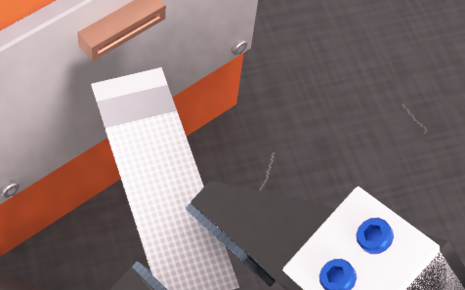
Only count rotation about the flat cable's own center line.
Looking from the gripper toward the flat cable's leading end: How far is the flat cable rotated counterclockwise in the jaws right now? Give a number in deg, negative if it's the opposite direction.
-22
